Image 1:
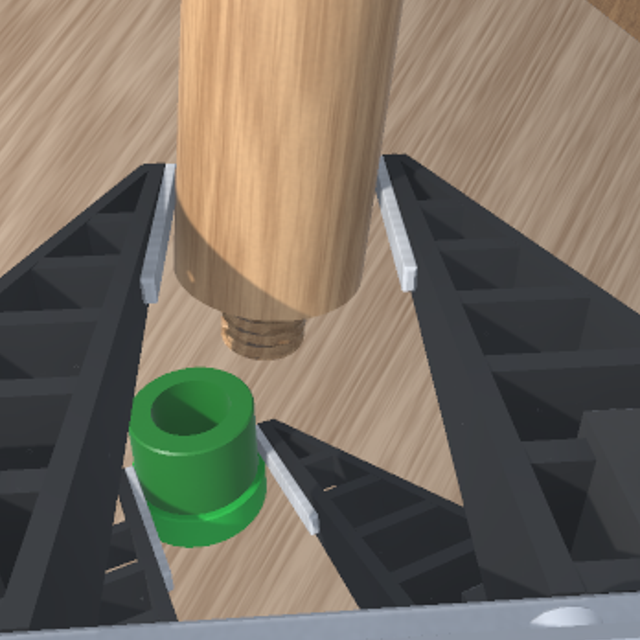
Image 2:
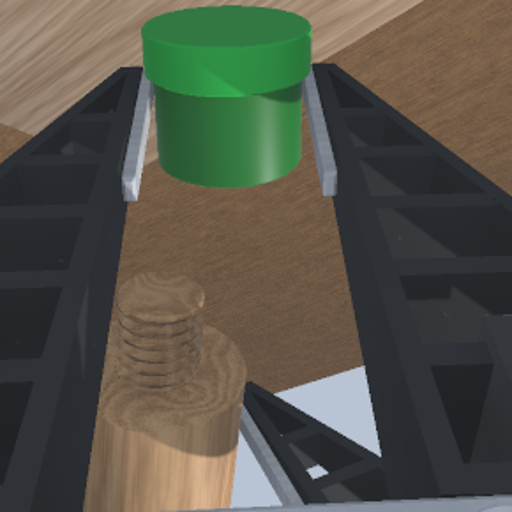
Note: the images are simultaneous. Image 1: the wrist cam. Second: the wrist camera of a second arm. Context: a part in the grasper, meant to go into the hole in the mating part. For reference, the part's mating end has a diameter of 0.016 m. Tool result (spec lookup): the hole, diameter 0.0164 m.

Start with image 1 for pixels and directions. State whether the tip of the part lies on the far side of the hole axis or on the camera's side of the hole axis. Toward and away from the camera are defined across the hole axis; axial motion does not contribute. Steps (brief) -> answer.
Image 1: tip at (262, 335), hole at (190, 406)
Image 2: tip at (161, 292), hole at (229, 156)
Let g be the gap along the axis, d the offset away from image 1's camera, and s the offset to the right in image 1
s ≈ 15.2 mm
In image 1 it looks 10.7 mm out along the axis: 0.75 g + 0.66 d - 0.04 s = 10.7
In image 2 it looks 24.1 mm out along the axis: 0.91 g - 0.41 d + 0.11 s = 24.1
Solving: g = 21.4 mm, d = -7.2 mm
=> Camera's side
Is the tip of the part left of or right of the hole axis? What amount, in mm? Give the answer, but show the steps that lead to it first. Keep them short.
Tip at (262, 335), hole at (190, 406)
Gap along the axis ≈ 21.5 mm
Pushed straight in, it lands at (267, 422)
Its miss has a component of 74.9 px right
Scale that way ≈ 4.94 px/mm
Offset = 74.9 / 4.94 = 15.2 mm
=> 15.2 mm right
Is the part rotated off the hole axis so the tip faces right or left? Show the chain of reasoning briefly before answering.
Tip at (262, 335)
50 mm back along its center line: (285, 79)
If it were straight, that would be at (247, 77)
The difference has a component of 37.0 px right
At about 6.39 px/mm, that's 37.0 / 6.39 = 5.8 mm
Its tail end leans asin(5.8 / 50) = 7° that way, so its tip points left
=> Left
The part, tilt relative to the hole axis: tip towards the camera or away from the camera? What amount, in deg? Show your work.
If it were straight, the part would be seen about 53° from end-on
It's seen about 52° from end-on
Its tail end leans 53 - 52 = 1° towards the camera, so its tip points away from the camera
=> 1 degree away
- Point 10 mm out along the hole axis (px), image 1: (186, 368)
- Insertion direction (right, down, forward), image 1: [0.02, 0.88, 0.47]
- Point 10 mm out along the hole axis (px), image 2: (230, 204)
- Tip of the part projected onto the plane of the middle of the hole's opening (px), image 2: (155, 185)
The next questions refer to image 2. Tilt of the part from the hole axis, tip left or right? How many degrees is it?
6 degrees right
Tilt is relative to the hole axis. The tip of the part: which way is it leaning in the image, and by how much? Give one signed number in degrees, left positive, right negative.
-6°
